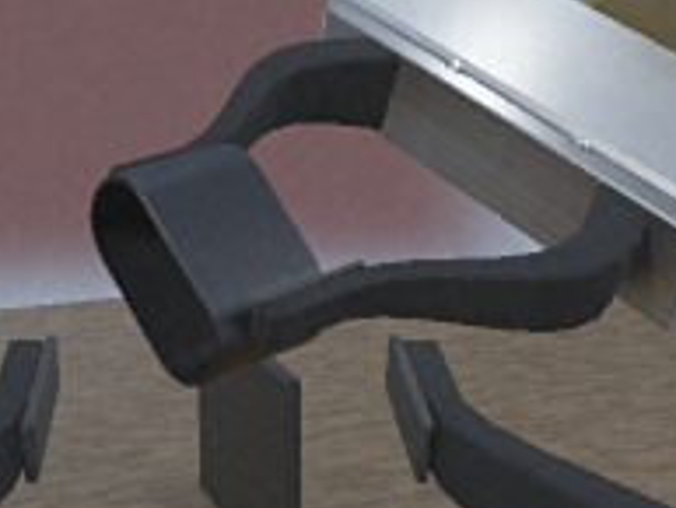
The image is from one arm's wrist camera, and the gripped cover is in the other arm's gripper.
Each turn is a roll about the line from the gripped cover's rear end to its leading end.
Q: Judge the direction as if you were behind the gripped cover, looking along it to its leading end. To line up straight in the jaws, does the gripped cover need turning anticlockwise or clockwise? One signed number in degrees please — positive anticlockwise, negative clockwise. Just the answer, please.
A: -26
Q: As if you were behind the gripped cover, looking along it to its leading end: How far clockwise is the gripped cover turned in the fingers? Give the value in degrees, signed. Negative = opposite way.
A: -26
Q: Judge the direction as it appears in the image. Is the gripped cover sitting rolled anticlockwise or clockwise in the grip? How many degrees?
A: clockwise, 26 deg
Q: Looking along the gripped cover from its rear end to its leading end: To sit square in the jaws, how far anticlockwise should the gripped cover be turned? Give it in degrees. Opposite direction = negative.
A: -26
